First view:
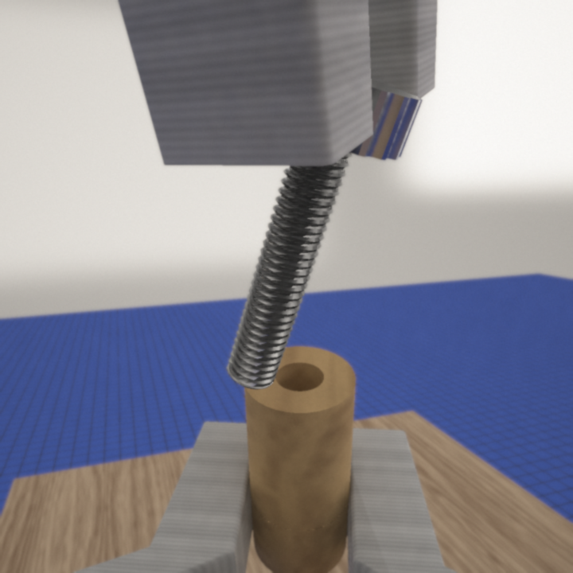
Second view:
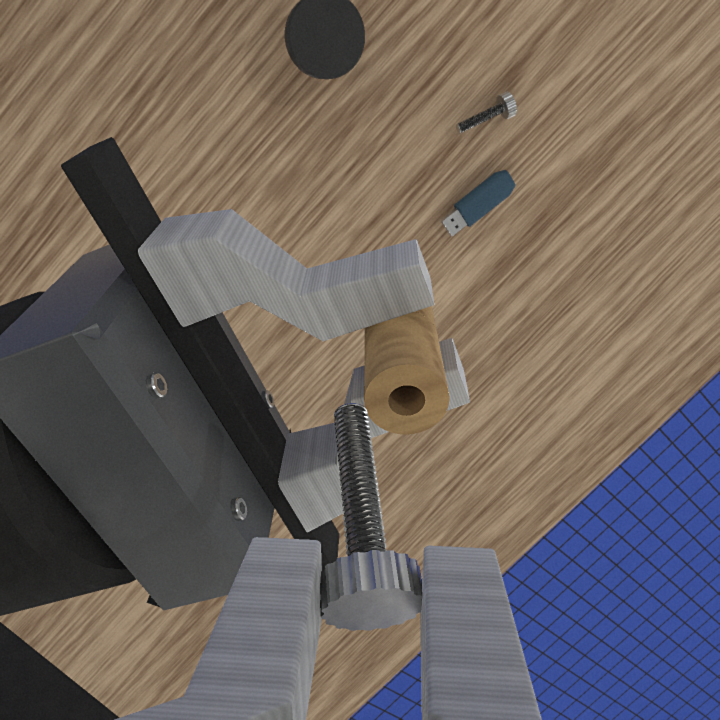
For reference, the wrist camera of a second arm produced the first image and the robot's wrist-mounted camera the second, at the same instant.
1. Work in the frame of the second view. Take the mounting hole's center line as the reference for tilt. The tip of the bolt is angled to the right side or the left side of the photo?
It is angled to the left side.
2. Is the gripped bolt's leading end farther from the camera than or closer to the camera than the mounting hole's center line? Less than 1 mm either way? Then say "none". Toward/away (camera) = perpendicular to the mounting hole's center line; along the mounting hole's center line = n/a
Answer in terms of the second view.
Closer
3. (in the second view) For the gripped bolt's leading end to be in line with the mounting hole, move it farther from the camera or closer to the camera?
Farther
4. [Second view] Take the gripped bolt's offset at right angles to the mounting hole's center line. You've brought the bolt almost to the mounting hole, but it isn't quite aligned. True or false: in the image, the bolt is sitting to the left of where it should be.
True
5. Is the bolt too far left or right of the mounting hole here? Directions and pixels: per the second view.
left
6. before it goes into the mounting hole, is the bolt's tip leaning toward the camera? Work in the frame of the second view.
yes
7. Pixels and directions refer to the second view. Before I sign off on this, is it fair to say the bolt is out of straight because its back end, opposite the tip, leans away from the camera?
Yes
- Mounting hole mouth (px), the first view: (299, 376)
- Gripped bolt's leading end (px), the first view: (250, 374)
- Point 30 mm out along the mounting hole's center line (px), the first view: (299, 157)
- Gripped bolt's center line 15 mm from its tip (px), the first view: (285, 263)
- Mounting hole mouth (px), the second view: (406, 400)
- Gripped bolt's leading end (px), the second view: (350, 412)
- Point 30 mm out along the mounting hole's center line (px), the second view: (418, 522)
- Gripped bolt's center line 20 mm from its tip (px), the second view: (362, 516)
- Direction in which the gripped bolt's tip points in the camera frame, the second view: [-0.10, -0.73, 0.67]
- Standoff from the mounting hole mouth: 6.3 mm
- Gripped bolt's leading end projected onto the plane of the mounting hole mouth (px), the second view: (351, 392)
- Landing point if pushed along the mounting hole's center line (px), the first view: (252, 416)
